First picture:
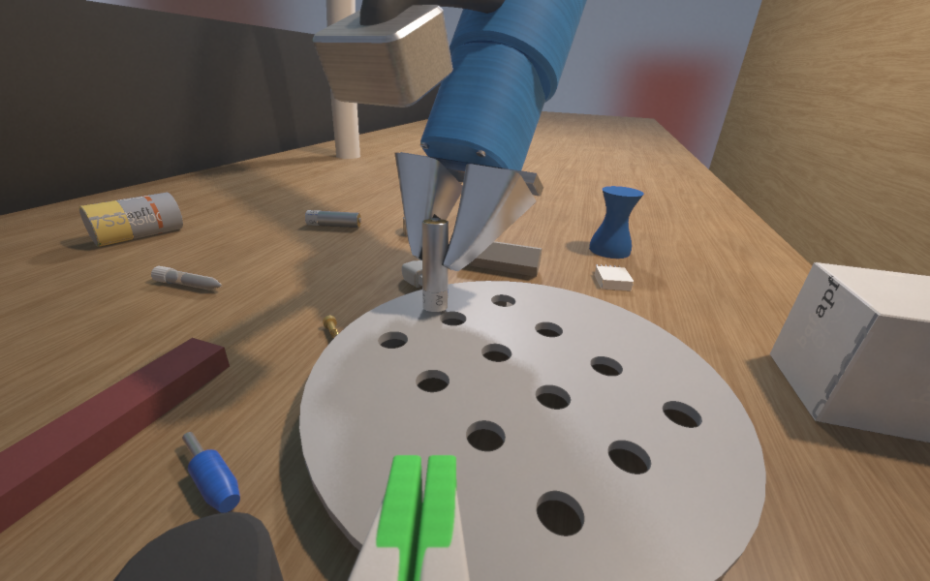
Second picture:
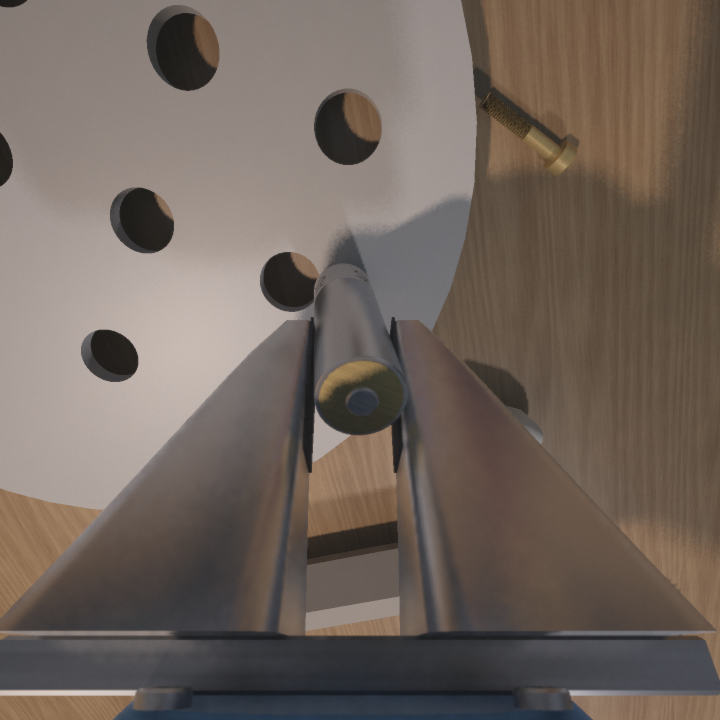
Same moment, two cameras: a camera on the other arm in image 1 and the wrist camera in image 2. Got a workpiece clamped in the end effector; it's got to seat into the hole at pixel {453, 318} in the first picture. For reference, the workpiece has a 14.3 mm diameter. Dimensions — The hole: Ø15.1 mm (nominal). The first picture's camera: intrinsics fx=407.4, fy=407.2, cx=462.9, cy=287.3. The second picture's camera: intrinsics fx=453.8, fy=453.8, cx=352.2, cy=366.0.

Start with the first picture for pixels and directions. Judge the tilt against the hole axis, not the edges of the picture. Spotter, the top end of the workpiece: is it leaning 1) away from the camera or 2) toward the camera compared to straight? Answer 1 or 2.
1
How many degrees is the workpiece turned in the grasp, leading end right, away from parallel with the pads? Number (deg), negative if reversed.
4
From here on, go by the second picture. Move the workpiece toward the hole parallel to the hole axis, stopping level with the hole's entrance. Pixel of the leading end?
(343, 289)
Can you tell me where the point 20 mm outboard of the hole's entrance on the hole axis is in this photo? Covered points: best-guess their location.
(277, 302)
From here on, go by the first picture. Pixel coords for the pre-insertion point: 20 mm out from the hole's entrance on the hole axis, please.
(454, 286)
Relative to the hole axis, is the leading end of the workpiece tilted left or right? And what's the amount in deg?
Right, 1°
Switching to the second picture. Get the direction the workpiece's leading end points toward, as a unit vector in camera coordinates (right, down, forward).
[-0.08, -0.47, 0.88]
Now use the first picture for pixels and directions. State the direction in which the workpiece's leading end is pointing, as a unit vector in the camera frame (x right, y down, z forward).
[-0.03, 0.93, 0.35]
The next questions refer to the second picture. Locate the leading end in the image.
(342, 291)
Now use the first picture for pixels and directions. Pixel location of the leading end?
(435, 307)
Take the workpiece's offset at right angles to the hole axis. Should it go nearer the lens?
Yes
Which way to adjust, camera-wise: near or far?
Near.
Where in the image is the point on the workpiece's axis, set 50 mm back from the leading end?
(435, 221)
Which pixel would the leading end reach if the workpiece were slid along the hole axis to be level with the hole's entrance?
(435, 310)
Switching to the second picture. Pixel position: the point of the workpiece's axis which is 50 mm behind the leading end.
(361, 398)
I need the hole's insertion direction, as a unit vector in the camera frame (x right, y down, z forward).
[0.00, -0.38, 0.93]
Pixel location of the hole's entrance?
(290, 282)
